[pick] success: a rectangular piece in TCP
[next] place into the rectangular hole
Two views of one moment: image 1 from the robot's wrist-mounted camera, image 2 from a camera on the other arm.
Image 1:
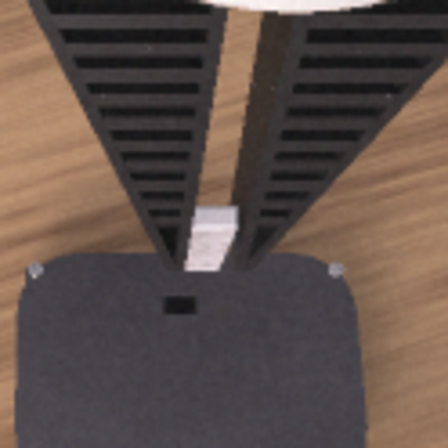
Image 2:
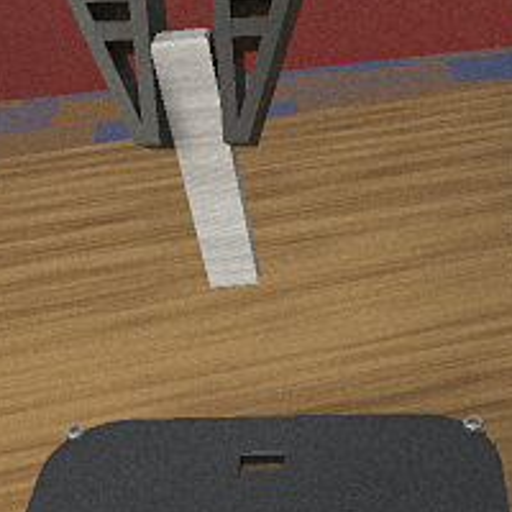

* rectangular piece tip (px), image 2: x=236, y=281
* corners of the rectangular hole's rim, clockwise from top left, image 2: x=241, y=453, x=283, y=452, x=282, y=468, x=238, y=469
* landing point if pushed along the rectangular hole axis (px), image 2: x=260, y=457
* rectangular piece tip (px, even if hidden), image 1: x=198, y=262
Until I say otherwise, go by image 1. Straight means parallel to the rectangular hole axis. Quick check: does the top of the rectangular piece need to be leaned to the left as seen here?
No.
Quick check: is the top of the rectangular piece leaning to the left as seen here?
Yes.
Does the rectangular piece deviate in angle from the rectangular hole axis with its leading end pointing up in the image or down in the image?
up
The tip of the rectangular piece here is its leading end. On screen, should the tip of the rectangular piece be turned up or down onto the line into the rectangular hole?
down
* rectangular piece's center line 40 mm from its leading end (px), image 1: x=212, y=222
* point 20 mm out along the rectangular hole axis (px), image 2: x=251, y=388
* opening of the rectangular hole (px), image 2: x=261, y=460
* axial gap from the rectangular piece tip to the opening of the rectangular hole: 44.4 mm
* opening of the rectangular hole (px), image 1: x=180, y=304
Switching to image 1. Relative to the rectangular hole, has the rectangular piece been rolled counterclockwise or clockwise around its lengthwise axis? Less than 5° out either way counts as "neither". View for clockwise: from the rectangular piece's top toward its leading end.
neither
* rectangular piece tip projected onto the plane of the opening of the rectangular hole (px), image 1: x=178, y=300
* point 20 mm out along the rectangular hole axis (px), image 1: x=188, y=289
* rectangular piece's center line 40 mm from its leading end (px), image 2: x=187, y=65
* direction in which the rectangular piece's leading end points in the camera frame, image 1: [0.07, 0.21, 0.97]
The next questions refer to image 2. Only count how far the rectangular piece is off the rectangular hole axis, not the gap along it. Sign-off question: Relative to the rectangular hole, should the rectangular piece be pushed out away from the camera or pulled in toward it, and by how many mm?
In toward the camera, 1.4 mm
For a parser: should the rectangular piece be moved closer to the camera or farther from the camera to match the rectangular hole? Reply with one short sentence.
It should be moved closer to the camera.
